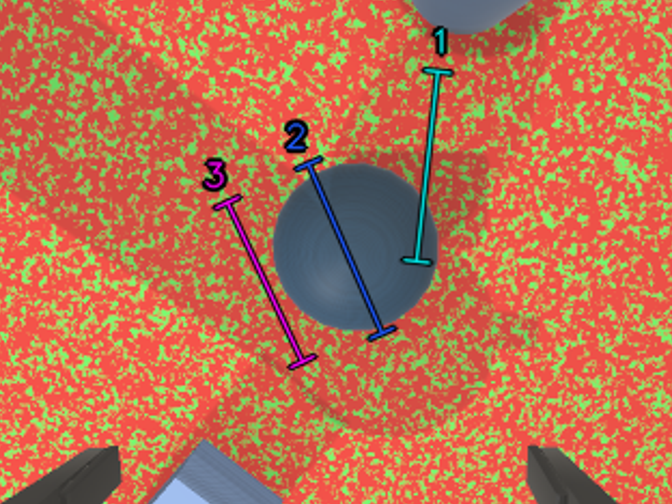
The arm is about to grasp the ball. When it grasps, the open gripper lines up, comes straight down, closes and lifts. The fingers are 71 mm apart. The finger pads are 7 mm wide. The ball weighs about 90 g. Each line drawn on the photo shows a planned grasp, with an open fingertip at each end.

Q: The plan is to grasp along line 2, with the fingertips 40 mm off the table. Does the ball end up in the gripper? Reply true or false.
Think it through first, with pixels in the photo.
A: Open fingertips: [308, 164] and [381, 333]
Way in: clear.
The fingers overlap it by 26 mm from their tips.
Width at the pads: 63 mm
Once gripped, the pads press on it about 10° from head-on.
Weight: about 90 g
Center of mass: [355, 248], 3 mm horizontally from the middle of where it's gripped
The pads can hold that.
Answer: true
